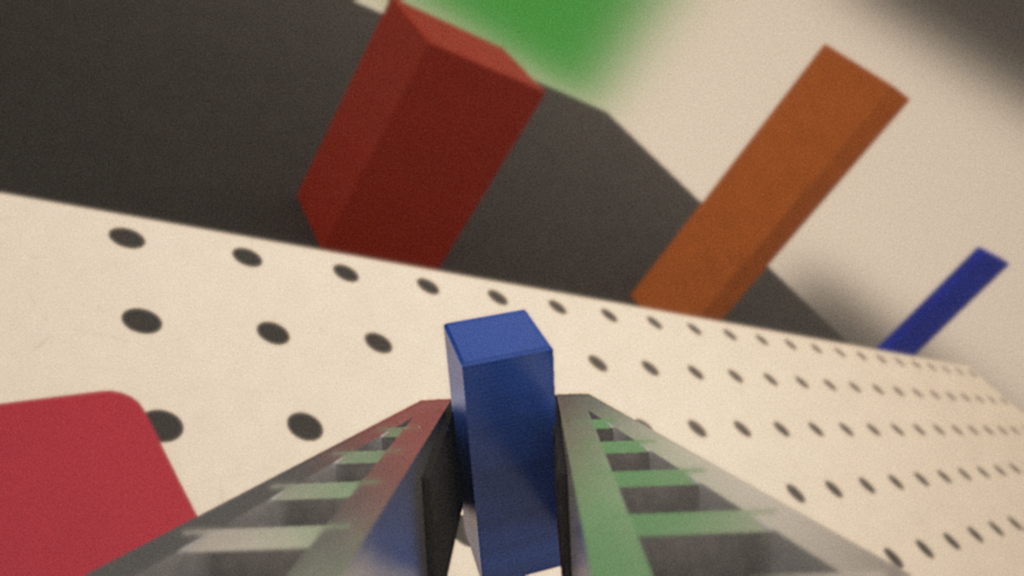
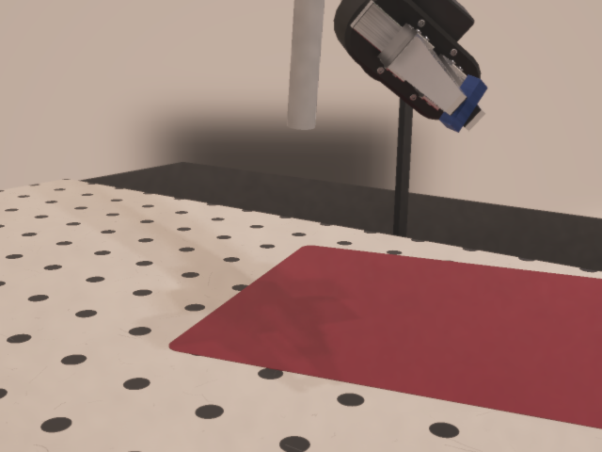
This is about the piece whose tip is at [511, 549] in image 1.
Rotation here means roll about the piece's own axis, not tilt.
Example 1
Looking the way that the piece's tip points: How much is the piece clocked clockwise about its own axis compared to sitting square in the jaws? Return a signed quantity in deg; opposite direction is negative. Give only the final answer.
-17

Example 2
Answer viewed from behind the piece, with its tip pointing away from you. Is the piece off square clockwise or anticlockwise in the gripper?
anticlockwise
